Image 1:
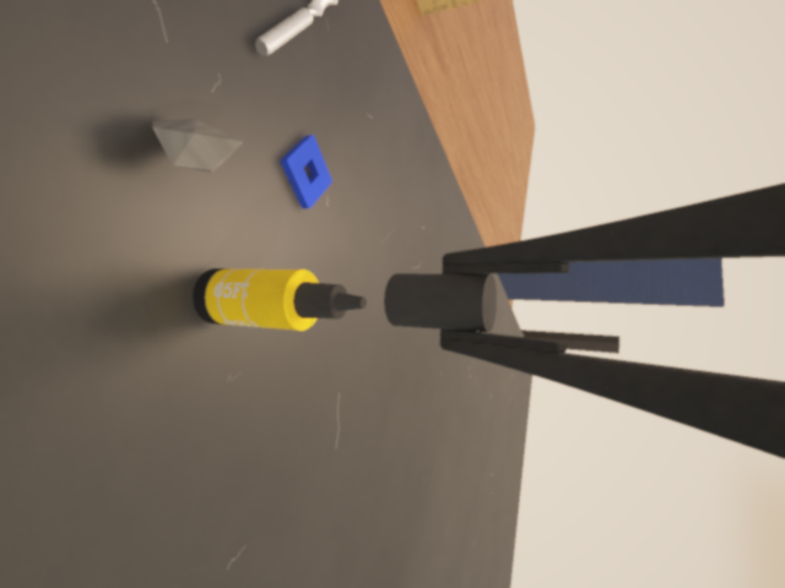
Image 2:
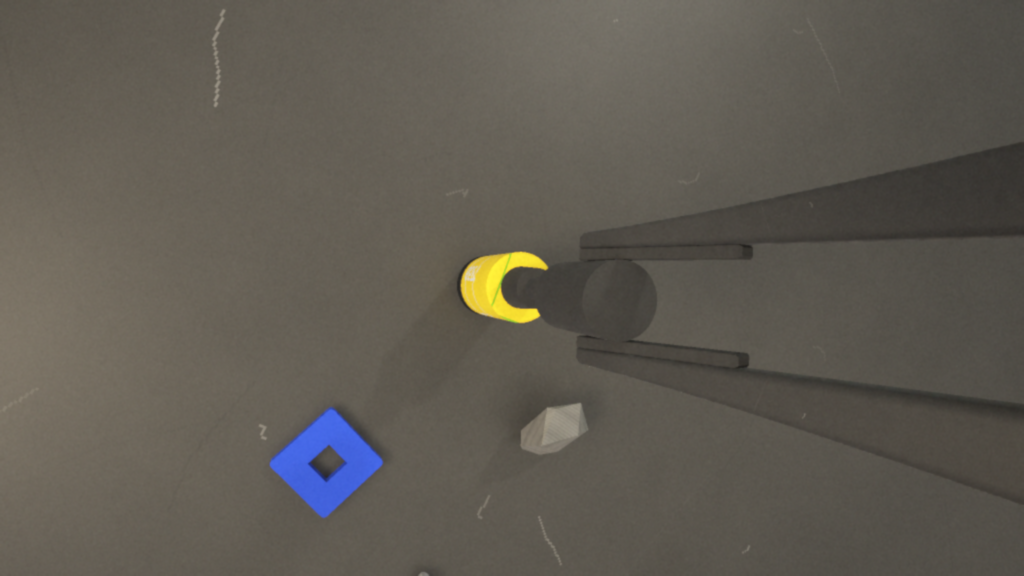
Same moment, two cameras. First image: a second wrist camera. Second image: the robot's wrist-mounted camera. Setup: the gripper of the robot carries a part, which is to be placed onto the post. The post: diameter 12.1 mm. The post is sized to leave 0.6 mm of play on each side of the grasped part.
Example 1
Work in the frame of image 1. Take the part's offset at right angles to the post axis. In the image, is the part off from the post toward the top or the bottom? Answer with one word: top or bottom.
top
